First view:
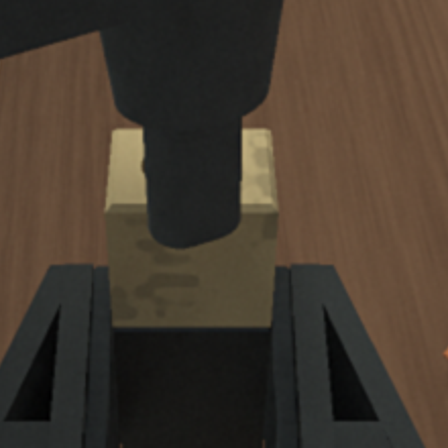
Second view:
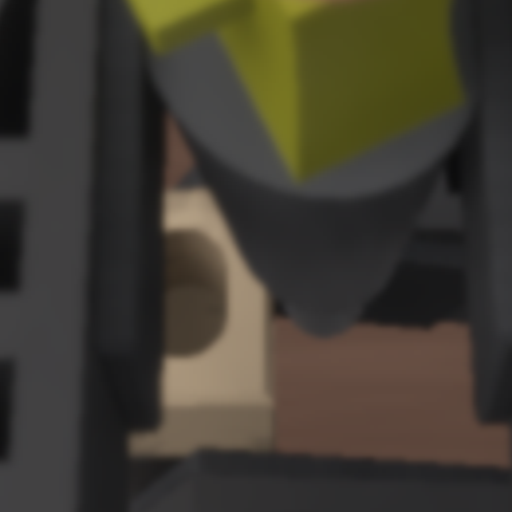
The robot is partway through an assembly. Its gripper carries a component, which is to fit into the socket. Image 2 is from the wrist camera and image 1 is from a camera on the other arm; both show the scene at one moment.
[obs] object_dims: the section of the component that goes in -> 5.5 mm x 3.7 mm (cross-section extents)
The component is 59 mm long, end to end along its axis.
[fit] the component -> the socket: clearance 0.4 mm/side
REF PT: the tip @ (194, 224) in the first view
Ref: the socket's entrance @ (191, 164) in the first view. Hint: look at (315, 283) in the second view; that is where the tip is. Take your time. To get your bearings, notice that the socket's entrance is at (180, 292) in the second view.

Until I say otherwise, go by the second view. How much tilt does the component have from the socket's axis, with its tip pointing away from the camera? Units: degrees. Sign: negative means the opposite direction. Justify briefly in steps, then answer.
If it were straight, the component would be seen about 18° from end-on
It's seen about 17° from end-on
Its rear end leans 18 - 17 = 1° toward the camera, so its tip points away from the camera
Final answer: 1
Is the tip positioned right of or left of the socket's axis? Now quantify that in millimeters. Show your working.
Tip at (315, 283), socket at (180, 292)
Gap along the axis ≈ 0.4 mm
Pushed straight in, it lands at (315, 285)
Its miss has a component of 134.7 px right
Scale that way ≈ 21.36 px/mm
Offset = 134.7 / 21.36 = 6.3 mm
Final answer: right, 6.3 mm
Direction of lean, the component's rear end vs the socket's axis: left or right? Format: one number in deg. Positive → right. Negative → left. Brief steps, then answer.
Tip at (315, 283)
20 mm back along its center line: (311, 130)
If it were straight, that would be at (321, 121)
The difference has a component of 10.0 px left
At about 26.06 px/mm, that's 10.0 / 26.06 = 0.4 mm
Its rear end leans asin(0.4 / 20) = 1° that way, so its tip points right
Final answer: -1
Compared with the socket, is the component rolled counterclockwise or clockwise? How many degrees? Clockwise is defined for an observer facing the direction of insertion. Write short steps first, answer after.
Across its tip, its midline runs from (280, 300) to (350, 265)
Matched to the socket, that would run from (276, 284) to (355, 282)
So it's rolled about 26° counterclockwise
Final answer: counterclockwise, 26°
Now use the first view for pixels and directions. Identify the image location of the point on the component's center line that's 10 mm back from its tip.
(191, 74)
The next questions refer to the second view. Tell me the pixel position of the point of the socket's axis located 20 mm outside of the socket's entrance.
(157, 133)
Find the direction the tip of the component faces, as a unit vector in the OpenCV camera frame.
[0.02, 0.47, 0.88]
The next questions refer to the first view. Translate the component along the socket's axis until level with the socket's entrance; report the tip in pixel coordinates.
(194, 230)
